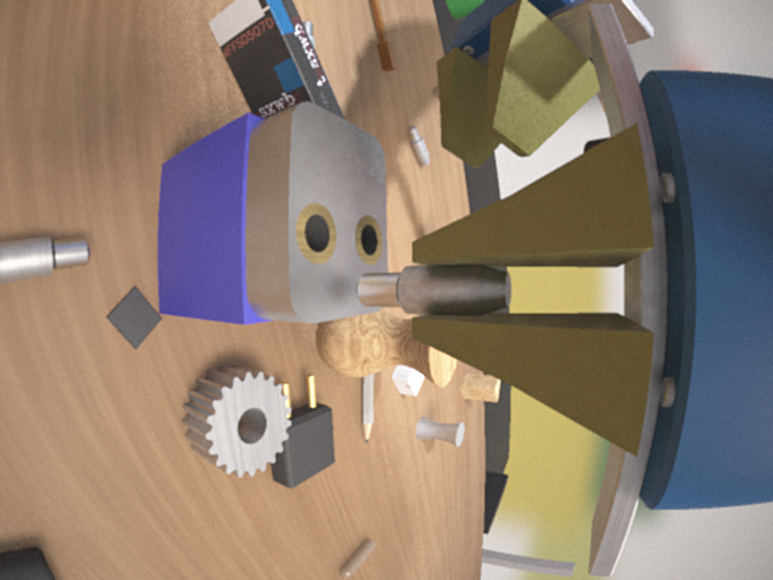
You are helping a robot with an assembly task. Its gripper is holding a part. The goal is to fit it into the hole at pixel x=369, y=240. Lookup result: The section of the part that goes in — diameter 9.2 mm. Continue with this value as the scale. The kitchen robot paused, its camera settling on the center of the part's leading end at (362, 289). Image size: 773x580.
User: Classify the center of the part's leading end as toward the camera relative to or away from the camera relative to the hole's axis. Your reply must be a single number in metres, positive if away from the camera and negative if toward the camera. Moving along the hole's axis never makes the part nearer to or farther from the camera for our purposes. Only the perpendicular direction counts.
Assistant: -0.0104
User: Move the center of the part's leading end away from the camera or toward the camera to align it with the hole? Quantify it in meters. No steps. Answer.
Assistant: Away, 0.0104 m
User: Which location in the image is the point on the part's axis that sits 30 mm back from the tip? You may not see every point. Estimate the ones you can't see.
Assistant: (470, 290)
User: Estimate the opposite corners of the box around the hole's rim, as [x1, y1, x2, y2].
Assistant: [360, 224, 377, 255]
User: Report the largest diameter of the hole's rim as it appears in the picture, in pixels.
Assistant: 31 px
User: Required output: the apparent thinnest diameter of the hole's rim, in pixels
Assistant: 17 px
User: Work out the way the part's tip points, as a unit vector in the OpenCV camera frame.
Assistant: [-0.87, 0.00, 0.49]
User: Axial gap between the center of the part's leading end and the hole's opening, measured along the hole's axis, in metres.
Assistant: 0.0038 m
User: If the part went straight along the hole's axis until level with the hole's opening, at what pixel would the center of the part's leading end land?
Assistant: (351, 289)
